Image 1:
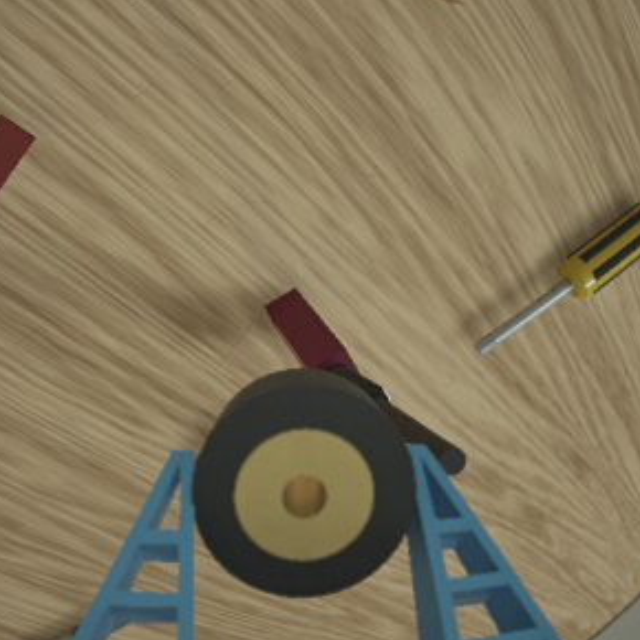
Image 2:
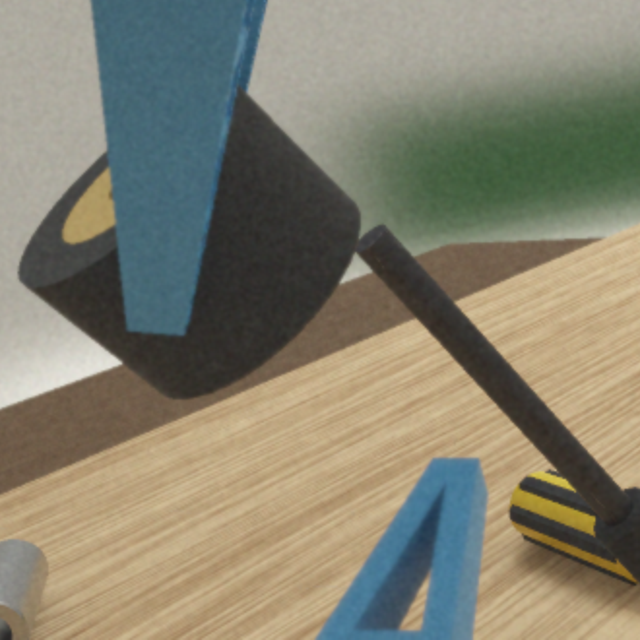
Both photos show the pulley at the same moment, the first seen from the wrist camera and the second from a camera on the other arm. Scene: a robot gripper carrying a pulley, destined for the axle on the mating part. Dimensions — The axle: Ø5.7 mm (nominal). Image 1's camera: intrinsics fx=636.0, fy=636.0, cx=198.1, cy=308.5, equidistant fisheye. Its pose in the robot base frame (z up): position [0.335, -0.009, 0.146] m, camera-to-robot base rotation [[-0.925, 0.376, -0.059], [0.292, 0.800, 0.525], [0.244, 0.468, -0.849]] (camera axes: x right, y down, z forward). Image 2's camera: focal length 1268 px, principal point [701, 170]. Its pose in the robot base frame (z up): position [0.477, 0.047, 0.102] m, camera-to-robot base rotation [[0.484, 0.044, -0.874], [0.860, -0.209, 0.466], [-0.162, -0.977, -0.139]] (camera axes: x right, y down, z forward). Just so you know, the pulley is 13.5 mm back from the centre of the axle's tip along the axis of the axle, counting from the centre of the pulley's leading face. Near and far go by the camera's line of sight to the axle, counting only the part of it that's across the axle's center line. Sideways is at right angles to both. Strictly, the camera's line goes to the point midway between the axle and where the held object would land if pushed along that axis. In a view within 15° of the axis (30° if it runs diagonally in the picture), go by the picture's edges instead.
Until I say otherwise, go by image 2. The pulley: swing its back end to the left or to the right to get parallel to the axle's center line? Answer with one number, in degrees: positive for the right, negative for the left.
2.8
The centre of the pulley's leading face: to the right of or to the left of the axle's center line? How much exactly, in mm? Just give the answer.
14.8 mm left
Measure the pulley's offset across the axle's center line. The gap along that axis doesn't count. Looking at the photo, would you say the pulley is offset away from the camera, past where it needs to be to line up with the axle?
No
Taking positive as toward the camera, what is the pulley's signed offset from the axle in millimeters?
+29.3 mm
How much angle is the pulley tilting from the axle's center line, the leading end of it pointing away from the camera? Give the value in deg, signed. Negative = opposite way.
5.6
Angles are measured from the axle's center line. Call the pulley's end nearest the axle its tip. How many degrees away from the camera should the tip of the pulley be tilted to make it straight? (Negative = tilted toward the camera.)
-5.6°
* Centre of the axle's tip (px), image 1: [453, 461]
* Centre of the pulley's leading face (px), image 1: [300, 459]
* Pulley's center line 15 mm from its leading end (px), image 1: [303, 485]
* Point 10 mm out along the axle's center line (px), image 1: [472, 476]
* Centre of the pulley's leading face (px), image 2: [261, 295]
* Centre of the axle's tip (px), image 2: [369, 238]
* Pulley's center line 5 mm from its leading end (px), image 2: [231, 268]
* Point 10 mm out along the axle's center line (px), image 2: [324, 188]
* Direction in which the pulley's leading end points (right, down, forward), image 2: [0.51, 0.68, 0.53]
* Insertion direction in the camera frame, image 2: [0.53, 0.73, 0.43]
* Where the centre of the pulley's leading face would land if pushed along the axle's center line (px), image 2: [336, 371]
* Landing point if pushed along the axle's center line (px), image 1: [290, 439]
